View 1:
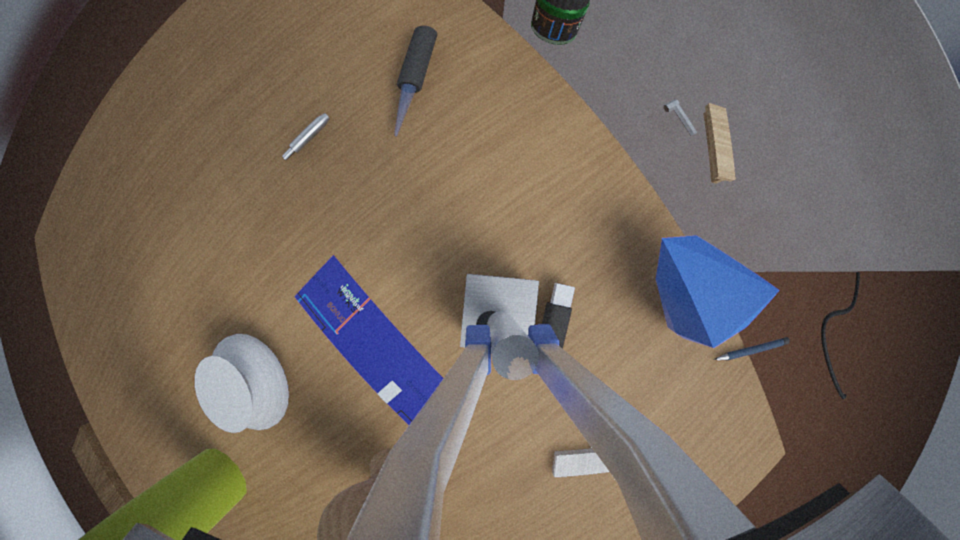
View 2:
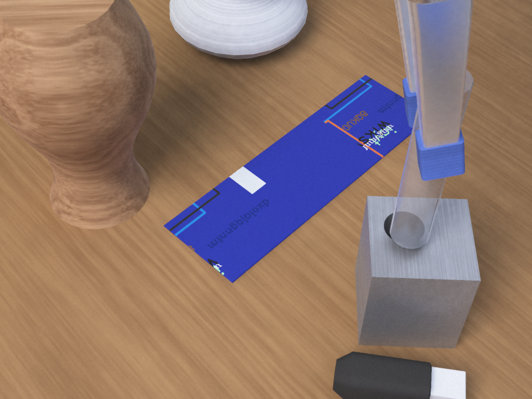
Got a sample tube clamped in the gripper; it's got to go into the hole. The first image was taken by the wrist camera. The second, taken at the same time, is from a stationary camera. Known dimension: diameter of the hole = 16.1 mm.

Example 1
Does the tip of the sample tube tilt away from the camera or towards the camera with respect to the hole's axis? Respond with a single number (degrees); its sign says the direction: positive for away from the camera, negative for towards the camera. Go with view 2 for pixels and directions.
-1
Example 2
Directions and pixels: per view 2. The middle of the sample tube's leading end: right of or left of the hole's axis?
right
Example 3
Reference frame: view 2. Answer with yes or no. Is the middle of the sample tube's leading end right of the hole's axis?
yes
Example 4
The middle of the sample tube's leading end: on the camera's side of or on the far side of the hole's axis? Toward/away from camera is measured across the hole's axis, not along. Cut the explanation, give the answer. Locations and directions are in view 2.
camera's side
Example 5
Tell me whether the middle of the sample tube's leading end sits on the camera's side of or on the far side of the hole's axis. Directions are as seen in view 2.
camera's side
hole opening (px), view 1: x=490, y=325
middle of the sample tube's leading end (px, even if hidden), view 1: x=501, y=324
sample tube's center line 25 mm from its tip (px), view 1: x=504, y=331
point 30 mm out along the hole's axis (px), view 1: x=493, y=334
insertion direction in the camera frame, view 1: [-0.01, 0.01, 1.00]
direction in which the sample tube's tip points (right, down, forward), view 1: [0.00, 0.02, 1.00]
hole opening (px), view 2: x=404, y=227
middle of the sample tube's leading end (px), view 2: x=409, y=234
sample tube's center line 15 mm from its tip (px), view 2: x=415, y=209
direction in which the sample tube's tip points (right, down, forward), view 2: [-0.02, 0.65, 0.76]
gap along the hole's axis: 2.6 mm
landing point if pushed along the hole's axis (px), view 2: x=408, y=238
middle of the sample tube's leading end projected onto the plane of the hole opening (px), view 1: x=500, y=324
